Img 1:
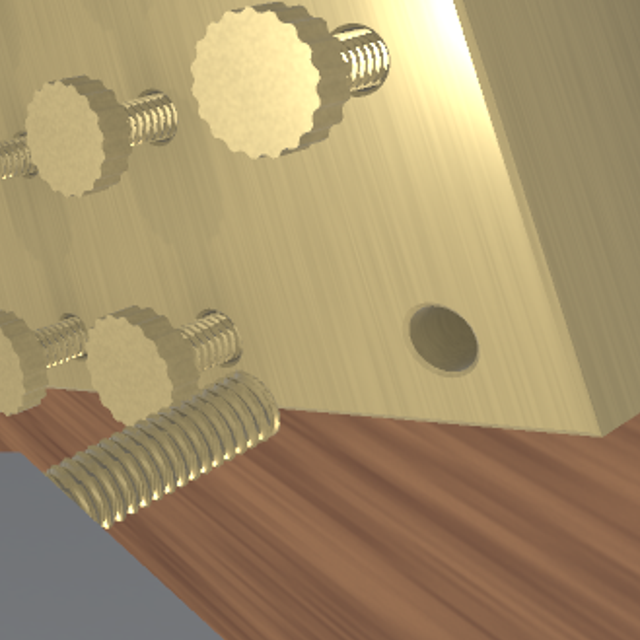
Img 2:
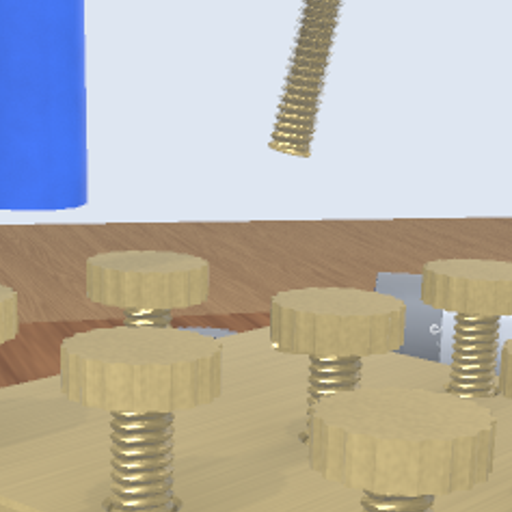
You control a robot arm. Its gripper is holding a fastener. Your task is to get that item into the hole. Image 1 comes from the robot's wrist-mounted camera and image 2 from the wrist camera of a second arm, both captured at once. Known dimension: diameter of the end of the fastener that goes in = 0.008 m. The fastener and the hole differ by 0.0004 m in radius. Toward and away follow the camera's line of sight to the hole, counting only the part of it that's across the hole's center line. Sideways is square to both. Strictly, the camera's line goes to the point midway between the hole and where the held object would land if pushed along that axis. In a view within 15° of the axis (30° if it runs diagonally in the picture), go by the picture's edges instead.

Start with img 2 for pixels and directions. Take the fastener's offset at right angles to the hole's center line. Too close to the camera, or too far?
Too close.
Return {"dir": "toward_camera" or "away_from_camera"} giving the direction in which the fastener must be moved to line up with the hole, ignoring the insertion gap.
{"dir": "away_from_camera"}
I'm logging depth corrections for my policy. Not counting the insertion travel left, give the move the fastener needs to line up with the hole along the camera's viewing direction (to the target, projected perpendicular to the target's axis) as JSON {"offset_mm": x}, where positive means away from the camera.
{"offset_mm": 1.8}
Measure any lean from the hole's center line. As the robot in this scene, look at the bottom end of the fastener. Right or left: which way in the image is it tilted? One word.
left
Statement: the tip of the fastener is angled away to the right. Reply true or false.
false
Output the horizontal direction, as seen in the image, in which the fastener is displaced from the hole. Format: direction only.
left
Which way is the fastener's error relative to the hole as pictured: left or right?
Left
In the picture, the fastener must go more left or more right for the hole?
More right
